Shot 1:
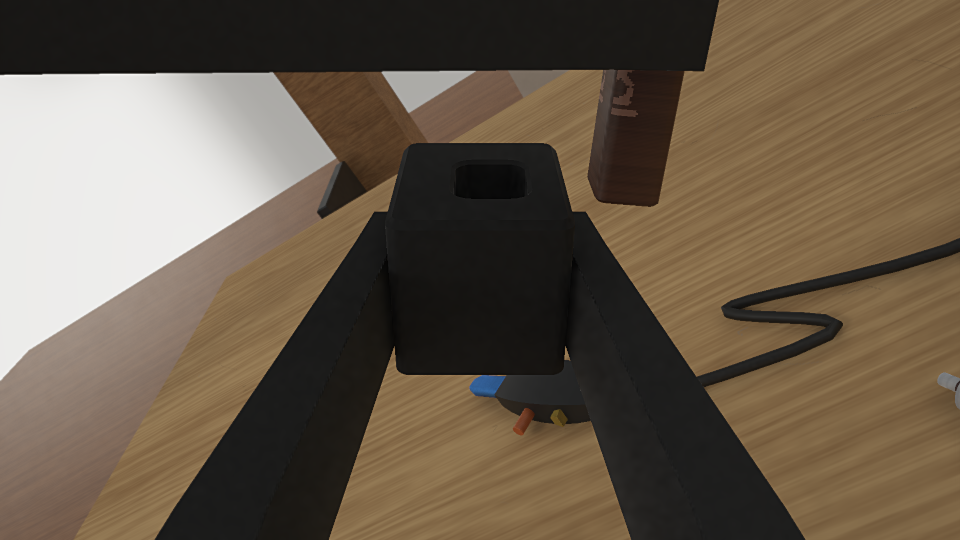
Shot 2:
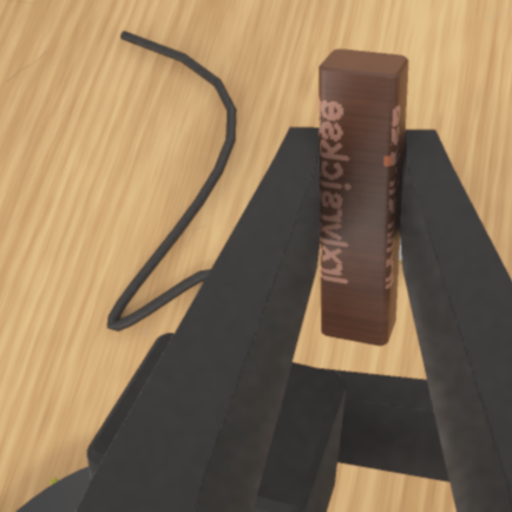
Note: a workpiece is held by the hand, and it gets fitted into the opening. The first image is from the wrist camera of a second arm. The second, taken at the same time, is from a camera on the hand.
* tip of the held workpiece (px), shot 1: [620, 191]
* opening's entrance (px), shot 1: [490, 178]
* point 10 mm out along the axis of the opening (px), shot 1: [490, 132]
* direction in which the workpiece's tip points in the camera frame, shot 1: [-0.08, 0.90, 0.43]
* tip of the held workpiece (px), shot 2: [358, 327]
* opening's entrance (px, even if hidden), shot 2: [230, 402]
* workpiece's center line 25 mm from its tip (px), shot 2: [360, 229]
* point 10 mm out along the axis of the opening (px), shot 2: [230, 368]
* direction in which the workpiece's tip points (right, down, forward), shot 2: [-0.01, 0.87, 0.49]
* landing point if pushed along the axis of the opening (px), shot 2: [356, 346]
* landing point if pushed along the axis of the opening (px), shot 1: [617, 222]

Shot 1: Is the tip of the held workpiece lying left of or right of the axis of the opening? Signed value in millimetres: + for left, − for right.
-25.1

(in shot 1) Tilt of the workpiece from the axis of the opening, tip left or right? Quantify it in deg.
4 degrees left

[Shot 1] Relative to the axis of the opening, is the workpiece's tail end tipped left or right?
right

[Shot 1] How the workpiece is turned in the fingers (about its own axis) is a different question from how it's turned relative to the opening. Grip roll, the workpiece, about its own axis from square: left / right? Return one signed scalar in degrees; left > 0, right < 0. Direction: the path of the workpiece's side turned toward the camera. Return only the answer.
14

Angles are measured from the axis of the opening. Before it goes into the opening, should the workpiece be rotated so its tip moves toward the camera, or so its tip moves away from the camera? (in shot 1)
It should be rotated so its tip moves away from the camera.

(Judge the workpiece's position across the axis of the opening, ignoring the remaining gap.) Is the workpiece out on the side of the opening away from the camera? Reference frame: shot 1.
No

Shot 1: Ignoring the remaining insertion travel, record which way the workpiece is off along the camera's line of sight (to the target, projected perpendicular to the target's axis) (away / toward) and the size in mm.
Toward, 17.9 mm

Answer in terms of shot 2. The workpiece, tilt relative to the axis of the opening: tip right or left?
right

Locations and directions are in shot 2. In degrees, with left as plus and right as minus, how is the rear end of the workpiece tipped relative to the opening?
+4°

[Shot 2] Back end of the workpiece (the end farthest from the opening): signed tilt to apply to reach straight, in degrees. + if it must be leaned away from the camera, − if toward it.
-5°

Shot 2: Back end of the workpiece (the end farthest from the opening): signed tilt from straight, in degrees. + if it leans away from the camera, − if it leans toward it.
5°
